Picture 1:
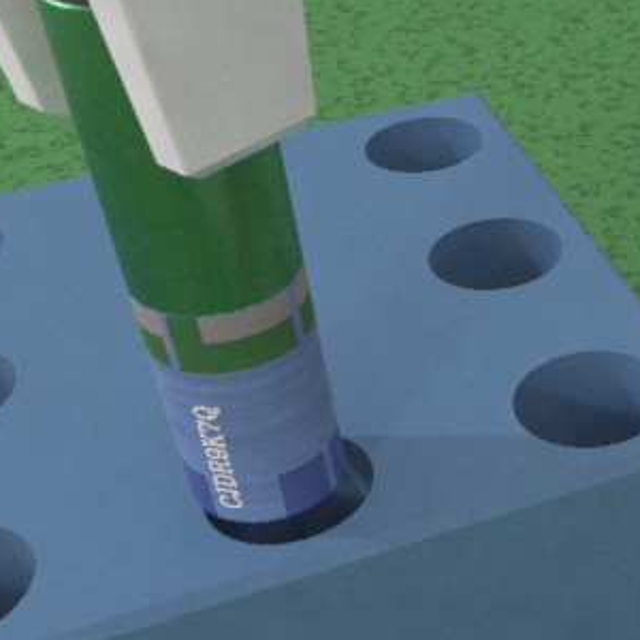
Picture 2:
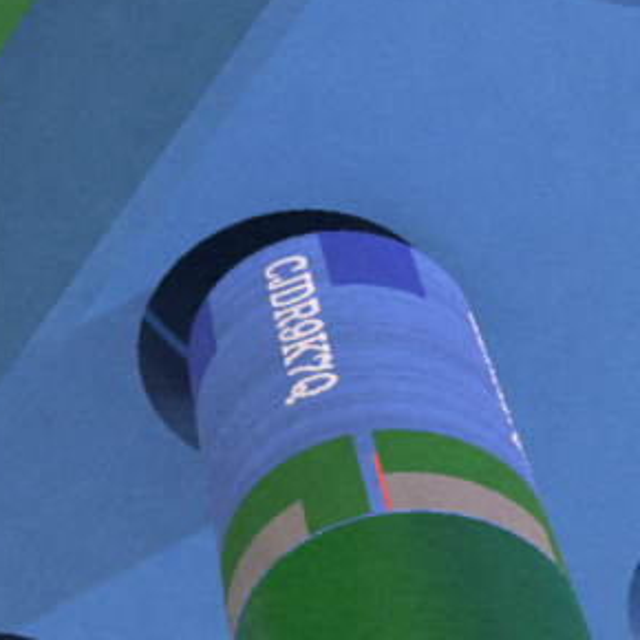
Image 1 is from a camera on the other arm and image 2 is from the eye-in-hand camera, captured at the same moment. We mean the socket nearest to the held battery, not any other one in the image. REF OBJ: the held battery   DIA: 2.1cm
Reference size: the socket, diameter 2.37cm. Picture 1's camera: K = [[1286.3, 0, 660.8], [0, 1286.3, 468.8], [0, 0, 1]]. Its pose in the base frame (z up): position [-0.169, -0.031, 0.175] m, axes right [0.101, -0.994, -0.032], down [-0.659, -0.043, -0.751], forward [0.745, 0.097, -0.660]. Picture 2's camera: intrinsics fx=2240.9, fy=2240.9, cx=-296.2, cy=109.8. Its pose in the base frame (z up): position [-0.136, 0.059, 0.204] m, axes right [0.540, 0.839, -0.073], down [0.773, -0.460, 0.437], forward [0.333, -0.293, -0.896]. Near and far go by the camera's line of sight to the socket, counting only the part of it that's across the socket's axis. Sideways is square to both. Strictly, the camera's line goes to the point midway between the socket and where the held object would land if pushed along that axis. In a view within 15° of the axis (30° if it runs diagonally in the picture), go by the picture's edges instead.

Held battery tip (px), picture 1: (269, 472)
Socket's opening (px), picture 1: (289, 485)
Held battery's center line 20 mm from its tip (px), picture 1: (238, 356)
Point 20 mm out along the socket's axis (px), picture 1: (254, 371)
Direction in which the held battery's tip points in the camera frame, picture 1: [-0.01, 0.75, 0.66]
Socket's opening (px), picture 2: (294, 345)
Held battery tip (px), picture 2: (330, 349)
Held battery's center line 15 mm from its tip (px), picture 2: (360, 469)
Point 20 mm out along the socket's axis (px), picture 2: (342, 501)
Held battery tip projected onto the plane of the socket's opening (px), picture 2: (324, 333)
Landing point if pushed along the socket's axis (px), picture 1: (273, 484)
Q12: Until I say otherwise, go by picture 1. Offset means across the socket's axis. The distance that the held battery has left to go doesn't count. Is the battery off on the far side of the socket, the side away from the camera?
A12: Yes
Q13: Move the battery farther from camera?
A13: No
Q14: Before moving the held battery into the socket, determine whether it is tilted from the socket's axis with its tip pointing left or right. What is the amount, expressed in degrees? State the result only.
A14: 2° left
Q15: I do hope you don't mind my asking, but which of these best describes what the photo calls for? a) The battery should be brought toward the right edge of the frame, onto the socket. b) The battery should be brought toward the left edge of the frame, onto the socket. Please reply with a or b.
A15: a
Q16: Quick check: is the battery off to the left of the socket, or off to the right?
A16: It's off to the left.
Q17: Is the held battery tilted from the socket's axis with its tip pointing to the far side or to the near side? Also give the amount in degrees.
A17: 1° to the far side
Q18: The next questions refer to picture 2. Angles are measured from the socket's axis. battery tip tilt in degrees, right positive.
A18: 2
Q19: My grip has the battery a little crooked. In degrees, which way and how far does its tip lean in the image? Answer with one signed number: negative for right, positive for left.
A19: -2°
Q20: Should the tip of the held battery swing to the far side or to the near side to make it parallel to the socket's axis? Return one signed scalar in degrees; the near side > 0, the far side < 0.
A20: 0
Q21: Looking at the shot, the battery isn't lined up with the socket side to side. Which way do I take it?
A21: Left
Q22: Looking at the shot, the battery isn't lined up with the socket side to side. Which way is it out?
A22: Right
